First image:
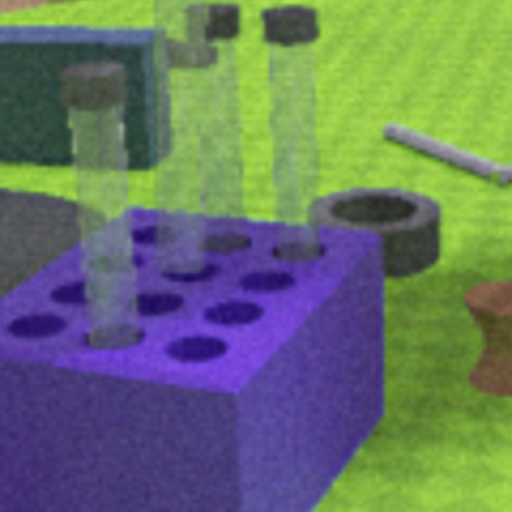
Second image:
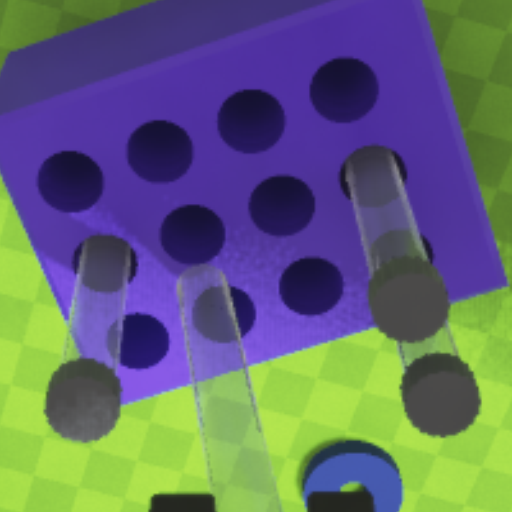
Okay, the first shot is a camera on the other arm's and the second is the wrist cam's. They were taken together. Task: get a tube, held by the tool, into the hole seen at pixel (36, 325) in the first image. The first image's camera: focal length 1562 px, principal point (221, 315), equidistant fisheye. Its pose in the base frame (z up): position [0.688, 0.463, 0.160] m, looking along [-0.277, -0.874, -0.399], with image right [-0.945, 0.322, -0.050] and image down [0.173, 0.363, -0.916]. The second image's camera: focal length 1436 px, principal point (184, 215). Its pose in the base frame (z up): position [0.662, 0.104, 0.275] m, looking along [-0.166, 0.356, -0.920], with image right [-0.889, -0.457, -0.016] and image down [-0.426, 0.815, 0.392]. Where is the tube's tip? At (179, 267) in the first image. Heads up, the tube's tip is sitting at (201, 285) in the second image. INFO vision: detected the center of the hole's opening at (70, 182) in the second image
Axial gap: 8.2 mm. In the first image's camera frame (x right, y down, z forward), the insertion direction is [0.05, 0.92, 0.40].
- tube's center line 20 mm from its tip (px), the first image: (180, 163)
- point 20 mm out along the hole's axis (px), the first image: (26, 226)
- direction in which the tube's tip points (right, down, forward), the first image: [-0.01, 0.94, 0.34]
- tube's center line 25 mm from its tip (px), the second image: (215, 354)
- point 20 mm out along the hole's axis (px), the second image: (59, 228)
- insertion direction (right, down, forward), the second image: [0.02, -0.39, 0.92]
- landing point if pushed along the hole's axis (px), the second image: (201, 264)
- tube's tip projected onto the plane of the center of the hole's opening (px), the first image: (181, 307)
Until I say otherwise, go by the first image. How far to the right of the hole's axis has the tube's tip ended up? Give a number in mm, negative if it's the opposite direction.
27.6
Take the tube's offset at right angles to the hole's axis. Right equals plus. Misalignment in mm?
27.6 mm
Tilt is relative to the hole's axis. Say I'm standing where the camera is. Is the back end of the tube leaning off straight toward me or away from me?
Away
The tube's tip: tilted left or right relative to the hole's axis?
left
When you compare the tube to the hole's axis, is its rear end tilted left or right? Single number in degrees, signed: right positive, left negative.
4.1
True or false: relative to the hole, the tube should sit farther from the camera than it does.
False
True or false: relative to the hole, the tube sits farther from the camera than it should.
True
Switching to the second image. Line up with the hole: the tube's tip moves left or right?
left
